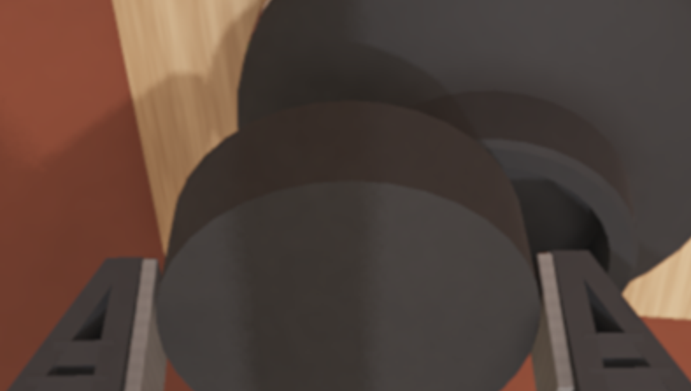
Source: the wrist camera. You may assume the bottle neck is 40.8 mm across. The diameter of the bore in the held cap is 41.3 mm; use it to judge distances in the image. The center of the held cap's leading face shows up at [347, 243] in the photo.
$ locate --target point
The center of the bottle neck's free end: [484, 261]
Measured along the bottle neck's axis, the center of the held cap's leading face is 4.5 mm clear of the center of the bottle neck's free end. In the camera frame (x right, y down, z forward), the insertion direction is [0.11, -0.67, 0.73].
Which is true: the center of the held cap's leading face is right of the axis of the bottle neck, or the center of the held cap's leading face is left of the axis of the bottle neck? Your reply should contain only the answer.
Left

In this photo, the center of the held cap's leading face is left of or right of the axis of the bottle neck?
Left

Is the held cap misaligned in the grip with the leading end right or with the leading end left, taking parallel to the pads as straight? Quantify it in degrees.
0°

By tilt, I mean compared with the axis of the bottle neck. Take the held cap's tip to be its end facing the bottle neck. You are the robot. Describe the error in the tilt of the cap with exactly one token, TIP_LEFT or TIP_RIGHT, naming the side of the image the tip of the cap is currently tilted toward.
TIP_LEFT

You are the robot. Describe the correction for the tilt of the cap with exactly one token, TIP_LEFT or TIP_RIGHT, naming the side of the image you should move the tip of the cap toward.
TIP_RIGHT

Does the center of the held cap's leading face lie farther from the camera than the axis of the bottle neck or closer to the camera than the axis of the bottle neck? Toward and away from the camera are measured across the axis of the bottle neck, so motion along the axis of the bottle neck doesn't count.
Closer

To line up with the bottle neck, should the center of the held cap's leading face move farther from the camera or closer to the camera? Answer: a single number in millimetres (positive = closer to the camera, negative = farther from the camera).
-5.6
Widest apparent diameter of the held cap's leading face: 350 px
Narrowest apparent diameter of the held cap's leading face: 257 px
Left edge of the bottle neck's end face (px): [341, 249]
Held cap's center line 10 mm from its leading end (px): [348, 299]
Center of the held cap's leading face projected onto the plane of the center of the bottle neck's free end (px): [351, 220]
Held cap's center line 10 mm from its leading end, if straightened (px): [338, 300]
